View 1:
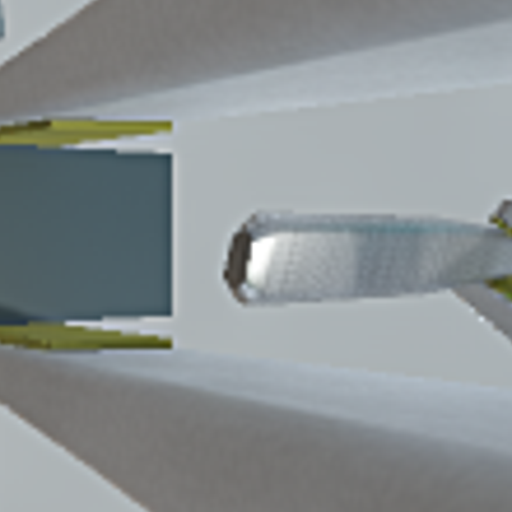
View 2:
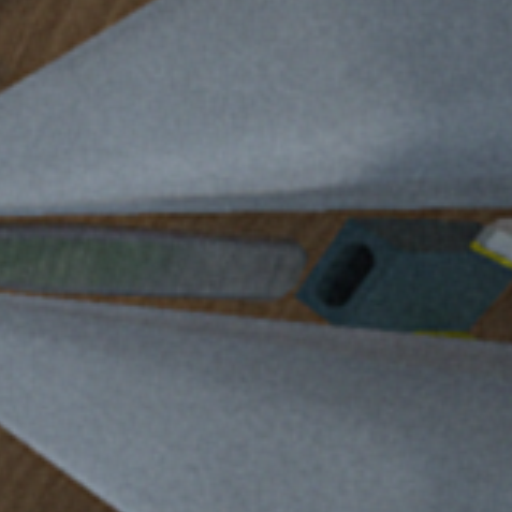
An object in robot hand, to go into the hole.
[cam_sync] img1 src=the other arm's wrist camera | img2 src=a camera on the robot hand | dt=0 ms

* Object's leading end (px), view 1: (238, 259)
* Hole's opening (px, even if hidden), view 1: (132, 234)
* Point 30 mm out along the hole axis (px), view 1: (269, 234)
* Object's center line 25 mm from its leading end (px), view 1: (332, 257)
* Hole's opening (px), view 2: (344, 275)
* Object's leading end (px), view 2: (294, 268)
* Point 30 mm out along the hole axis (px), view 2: (230, 275)
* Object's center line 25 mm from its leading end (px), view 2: (187, 263)
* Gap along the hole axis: 18.9 mm
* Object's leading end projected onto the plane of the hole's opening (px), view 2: (366, 269)
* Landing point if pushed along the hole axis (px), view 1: (149, 261)
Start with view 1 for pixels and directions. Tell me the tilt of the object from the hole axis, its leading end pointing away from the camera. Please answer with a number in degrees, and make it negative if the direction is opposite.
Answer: -3
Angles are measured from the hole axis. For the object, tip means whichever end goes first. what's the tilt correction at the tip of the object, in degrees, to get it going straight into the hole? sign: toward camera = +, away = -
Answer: -3°
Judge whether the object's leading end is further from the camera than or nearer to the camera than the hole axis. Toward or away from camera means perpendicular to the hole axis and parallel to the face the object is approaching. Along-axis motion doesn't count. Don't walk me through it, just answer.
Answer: Nearer
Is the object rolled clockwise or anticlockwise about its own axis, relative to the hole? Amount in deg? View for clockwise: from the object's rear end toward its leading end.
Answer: 14 degrees anticlockwise
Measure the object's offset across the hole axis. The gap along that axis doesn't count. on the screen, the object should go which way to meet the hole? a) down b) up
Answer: b
